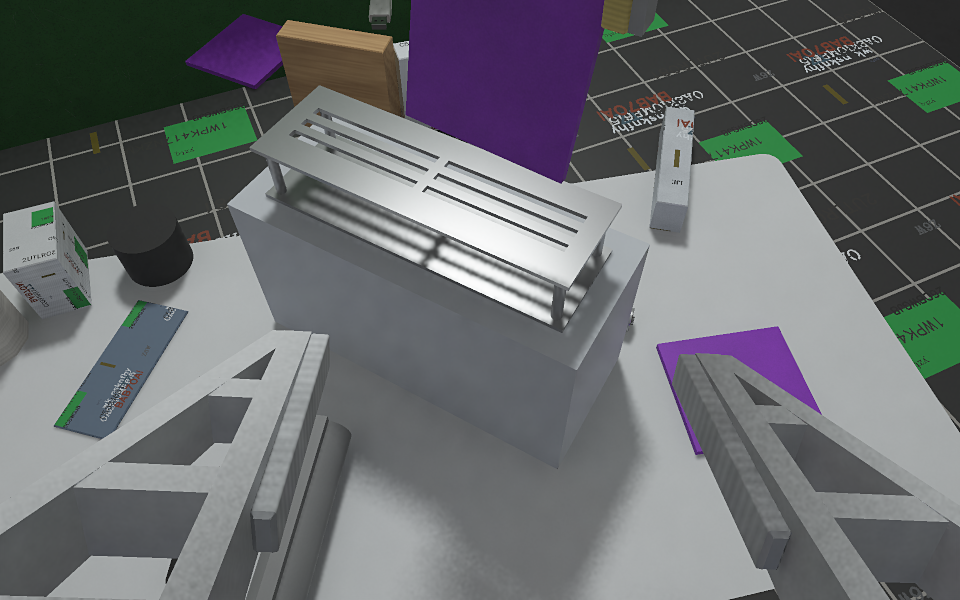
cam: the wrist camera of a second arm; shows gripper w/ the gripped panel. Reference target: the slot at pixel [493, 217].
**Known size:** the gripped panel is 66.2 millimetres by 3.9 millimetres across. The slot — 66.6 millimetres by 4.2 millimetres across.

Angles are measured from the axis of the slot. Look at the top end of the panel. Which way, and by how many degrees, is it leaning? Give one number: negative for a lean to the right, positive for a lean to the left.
-7°
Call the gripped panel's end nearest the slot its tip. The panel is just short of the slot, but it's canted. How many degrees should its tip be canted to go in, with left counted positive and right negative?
-7°
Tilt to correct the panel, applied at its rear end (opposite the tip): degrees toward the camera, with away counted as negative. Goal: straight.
6°
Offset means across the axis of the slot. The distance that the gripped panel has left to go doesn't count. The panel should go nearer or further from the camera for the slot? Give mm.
Nearer, 2 mm.
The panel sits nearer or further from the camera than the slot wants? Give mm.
Further, 2 mm.
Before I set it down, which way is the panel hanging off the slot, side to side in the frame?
Left
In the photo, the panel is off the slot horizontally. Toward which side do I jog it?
The right side
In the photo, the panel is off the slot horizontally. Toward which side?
The left side
